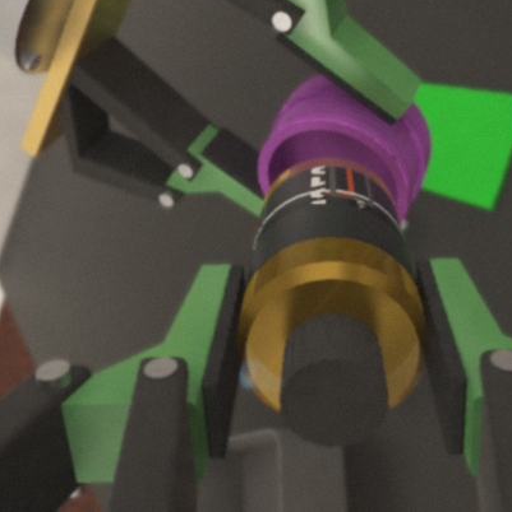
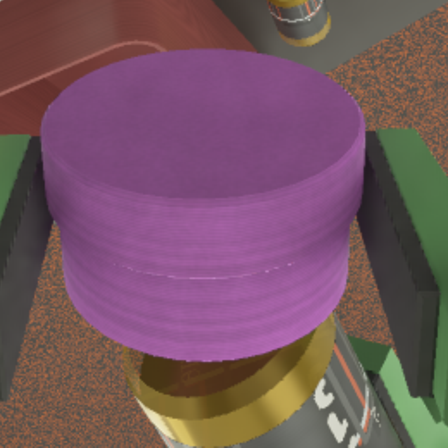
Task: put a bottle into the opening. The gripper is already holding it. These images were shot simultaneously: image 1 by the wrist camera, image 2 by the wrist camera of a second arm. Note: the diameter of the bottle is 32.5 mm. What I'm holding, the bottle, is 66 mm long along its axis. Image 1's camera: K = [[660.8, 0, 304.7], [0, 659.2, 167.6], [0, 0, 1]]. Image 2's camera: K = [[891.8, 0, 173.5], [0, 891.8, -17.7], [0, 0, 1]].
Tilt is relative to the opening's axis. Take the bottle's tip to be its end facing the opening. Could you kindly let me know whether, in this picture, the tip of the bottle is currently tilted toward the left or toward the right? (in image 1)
The tip is tilted toward the left.
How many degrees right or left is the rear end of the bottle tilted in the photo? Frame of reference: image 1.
11° right.
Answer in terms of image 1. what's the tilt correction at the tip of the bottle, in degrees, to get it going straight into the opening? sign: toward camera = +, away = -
+21°
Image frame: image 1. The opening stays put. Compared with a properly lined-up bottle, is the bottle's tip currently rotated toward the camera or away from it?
The tip is rotated 21° away from the camera.
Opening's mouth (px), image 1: (330, 187)
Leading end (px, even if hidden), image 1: (328, 217)
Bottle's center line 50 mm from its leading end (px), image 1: (332, 339)
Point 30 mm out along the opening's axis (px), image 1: (291, 266)
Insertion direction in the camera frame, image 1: [0.32, -0.56, 0.76]
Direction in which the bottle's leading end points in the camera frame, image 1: [0.02, -0.35, 0.94]
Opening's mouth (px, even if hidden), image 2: (204, 260)
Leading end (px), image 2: (213, 313)
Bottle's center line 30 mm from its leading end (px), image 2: (286, 437)
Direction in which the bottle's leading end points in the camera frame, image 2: [-0.41, -0.82, -0.39]
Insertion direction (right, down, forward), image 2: [-0.03, -0.94, -0.33]
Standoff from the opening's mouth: 11.3 mm
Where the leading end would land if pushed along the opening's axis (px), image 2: (212, 250)
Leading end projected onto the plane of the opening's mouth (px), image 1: (341, 190)
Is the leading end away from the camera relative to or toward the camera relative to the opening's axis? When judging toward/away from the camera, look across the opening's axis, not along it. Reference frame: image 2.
Away
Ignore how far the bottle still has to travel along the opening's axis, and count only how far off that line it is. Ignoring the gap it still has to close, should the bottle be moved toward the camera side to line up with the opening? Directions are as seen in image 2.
Yes
